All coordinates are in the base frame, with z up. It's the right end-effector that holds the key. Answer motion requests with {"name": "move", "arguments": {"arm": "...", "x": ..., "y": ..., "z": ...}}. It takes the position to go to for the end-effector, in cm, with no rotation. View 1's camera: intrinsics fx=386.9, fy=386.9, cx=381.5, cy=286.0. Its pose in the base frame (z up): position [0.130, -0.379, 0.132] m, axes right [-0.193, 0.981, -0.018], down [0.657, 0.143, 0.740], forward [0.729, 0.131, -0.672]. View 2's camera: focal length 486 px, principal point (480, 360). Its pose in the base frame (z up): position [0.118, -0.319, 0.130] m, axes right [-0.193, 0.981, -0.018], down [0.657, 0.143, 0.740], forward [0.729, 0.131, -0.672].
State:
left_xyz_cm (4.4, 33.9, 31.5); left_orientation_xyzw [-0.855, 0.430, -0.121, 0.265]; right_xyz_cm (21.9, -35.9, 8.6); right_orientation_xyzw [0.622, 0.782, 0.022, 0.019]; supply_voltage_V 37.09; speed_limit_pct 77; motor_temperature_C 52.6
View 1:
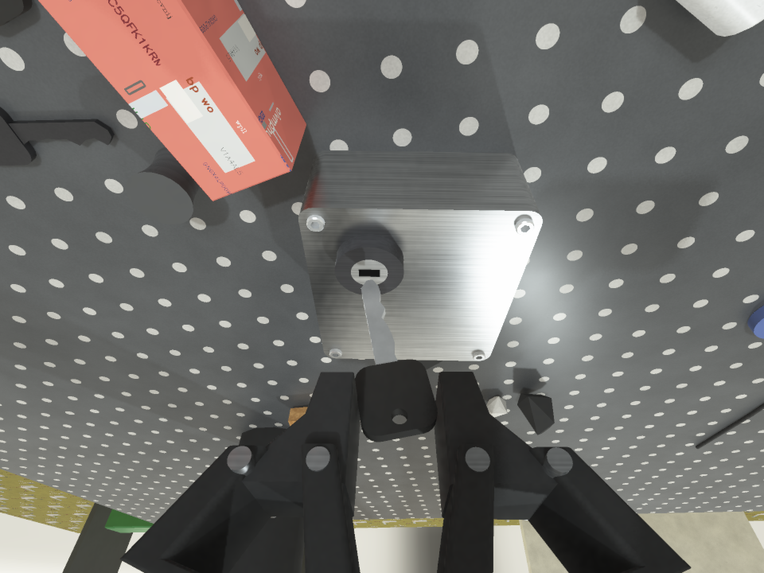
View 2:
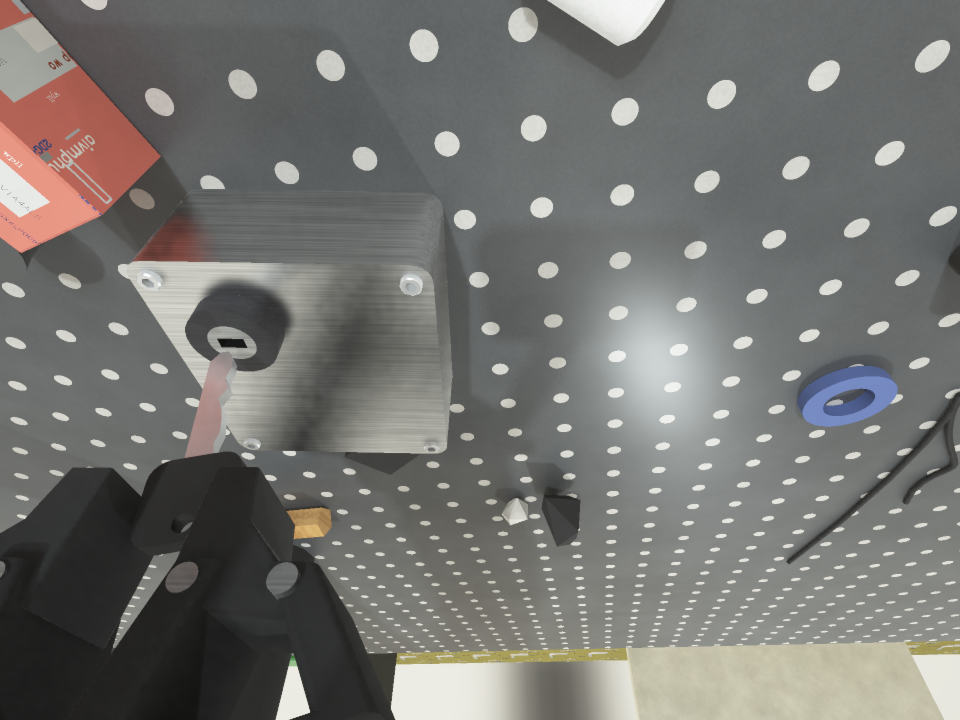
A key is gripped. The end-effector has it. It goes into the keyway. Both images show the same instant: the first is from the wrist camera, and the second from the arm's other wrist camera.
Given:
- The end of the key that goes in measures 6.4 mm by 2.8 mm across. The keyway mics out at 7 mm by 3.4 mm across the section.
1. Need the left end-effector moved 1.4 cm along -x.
{"name": "move", "arguments": {"arm": "left", "x": 3.0, "y": 33.9, "z": 31.5}}
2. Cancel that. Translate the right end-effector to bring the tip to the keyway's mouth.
{"name": "move", "arguments": {"arm": "right", "x": 21.9, "y": -35.9, "z": 8.1}}
